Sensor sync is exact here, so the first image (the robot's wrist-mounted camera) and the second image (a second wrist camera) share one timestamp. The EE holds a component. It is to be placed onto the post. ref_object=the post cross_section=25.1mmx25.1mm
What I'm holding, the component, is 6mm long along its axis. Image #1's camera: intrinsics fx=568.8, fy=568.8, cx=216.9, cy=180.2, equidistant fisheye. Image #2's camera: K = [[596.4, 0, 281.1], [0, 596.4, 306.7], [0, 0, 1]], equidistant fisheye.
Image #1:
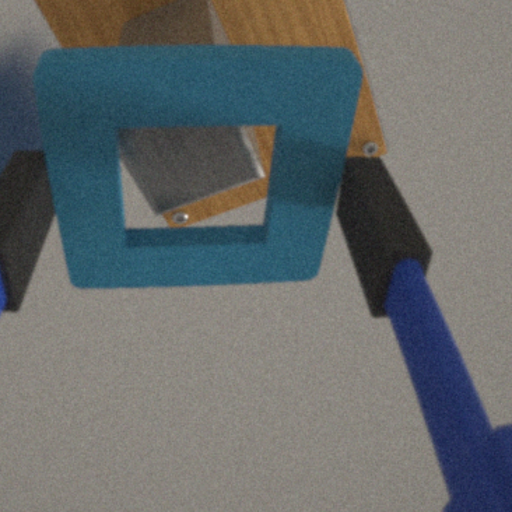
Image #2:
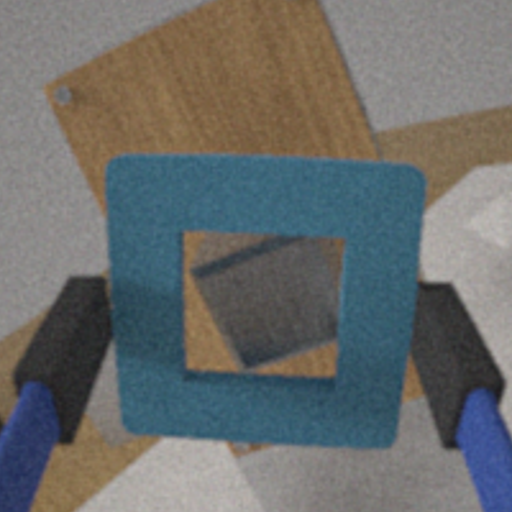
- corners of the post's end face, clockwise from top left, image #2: (200, 279), (303, 239), (343, 335), (244, 369)
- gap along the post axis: 2 mm
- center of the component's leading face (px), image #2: (261, 303)
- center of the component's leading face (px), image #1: (196, 172)
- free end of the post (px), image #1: (185, 157)
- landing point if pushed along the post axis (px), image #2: (262, 298)
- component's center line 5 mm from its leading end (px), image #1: (197, 189)
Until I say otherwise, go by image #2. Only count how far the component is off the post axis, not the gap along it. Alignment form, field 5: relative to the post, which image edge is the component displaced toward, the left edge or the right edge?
Left edge
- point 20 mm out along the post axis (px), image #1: (187, 223)
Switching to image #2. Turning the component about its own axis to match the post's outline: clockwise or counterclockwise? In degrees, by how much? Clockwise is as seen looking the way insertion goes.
counterclockwise, 24°
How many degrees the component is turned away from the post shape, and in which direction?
24° clockwise
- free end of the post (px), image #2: (272, 307)
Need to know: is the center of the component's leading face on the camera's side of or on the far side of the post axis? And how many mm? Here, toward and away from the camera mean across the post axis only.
camera's side, 2 mm
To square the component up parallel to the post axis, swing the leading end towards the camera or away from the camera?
towards
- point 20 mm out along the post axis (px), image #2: (268, 358)
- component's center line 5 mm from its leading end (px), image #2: (259, 312)
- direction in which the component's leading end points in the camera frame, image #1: [-0.09, -0.63, 0.77]
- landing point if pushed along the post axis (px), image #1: (195, 165)
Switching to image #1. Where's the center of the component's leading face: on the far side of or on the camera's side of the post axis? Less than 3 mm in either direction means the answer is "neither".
neither
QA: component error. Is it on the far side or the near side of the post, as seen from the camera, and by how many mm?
Far side, 2 mm
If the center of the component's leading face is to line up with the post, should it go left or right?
left
